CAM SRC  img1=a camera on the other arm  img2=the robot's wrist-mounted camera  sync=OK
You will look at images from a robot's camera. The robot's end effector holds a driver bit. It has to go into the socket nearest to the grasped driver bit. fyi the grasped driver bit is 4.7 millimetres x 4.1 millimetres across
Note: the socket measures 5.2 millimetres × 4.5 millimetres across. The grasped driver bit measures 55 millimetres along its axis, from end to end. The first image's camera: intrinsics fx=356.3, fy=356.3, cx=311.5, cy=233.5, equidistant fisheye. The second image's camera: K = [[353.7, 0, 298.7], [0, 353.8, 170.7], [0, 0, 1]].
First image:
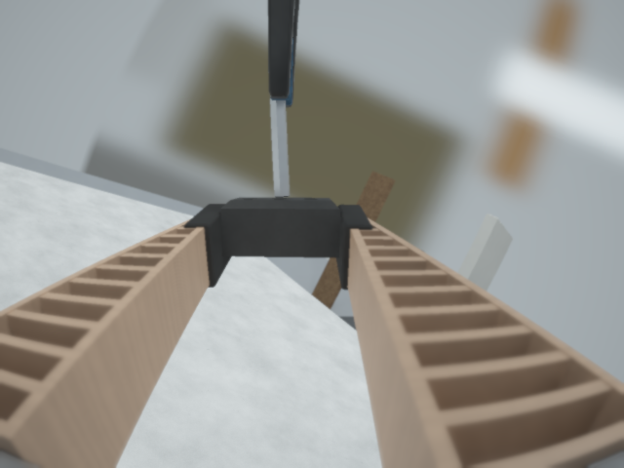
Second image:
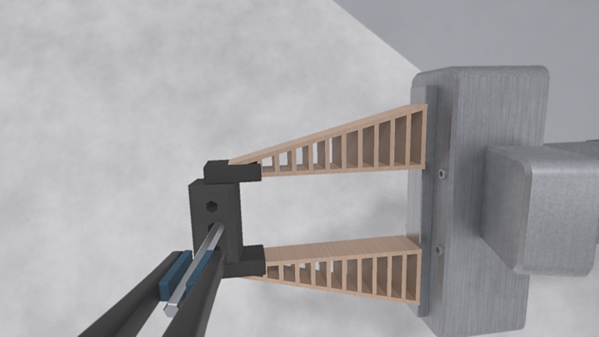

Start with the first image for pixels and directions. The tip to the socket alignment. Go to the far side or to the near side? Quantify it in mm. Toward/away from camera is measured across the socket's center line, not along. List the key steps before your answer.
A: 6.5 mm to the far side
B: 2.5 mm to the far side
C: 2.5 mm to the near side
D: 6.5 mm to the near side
The first image: tip at [282, 196], socket at [279, 198]
The second image: tip at [219, 226], socket at [213, 228]
Let g be the gap along the axis, d the offset away from the first image's camera, and s the offset to the right in the first image
s ≈ 0.9 mm
In the first image it looks 0.5 mm out along the axis: 1.0 g + 0.06 d = 0.5
In the second image it looks 1.3 mm across the axis (right is positive): -0.75 d - 0.66 s = 1.3
Solving: g = 0.7 mm, d = -2.5 mm
Answer: B
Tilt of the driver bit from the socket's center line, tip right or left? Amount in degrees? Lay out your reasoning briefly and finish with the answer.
Tip at [282, 196]
20 mm back along its center line: [279, 129]
If it were straight, that would be at [282, 129]
The difference has a component of 3.8 px left
At about 3.42 px/mm, that's 3.8 / 3.42 = 1.1 mm
Its rear end leans asin(1.1 / 20) = 3° that way, so its tip points right
Answer: 3° right
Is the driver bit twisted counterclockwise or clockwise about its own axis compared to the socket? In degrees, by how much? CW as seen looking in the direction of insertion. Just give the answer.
22° counterclockwise
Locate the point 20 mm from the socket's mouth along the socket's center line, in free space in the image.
[279, 132]
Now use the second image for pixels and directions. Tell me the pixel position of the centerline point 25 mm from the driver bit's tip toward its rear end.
[202, 255]
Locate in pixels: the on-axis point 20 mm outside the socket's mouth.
[199, 248]
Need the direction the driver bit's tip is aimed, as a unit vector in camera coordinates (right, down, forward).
[0.00, -0.24, 0.97]
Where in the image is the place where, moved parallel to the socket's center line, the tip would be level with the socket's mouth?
[219, 226]
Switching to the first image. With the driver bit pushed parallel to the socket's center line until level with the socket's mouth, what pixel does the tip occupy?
[282, 199]
